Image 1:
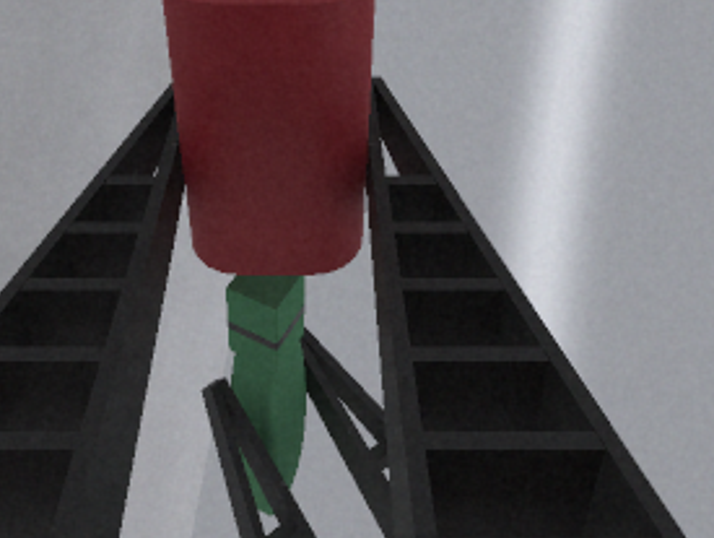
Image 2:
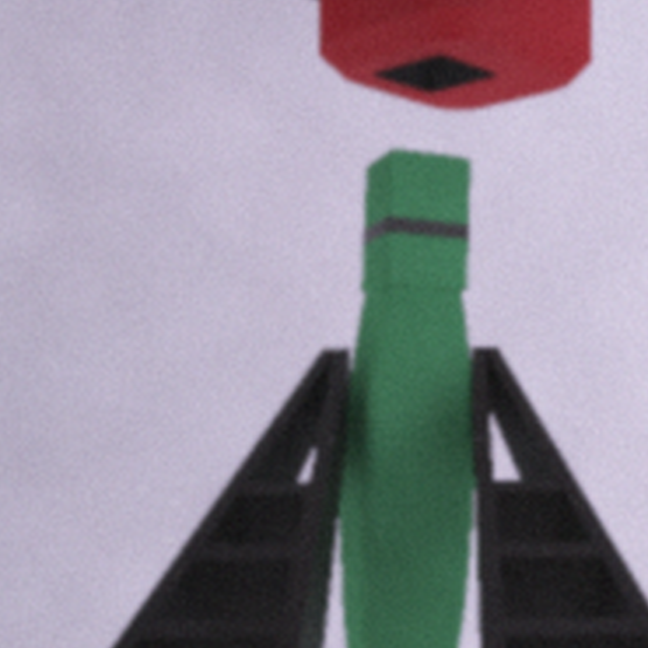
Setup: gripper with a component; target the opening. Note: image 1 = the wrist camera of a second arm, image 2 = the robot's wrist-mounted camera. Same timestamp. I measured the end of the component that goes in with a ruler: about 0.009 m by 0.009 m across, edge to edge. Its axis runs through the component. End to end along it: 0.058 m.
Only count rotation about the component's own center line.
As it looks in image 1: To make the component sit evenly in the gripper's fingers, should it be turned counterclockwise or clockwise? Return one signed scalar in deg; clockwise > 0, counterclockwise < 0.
22.4

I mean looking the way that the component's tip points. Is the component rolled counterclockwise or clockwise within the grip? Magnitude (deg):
clockwise, 22.4°

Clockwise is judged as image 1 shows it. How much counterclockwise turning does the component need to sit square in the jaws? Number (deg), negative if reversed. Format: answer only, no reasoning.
-22.4

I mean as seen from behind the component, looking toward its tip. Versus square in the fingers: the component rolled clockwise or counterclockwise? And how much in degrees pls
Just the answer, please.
clockwise, 22.4°
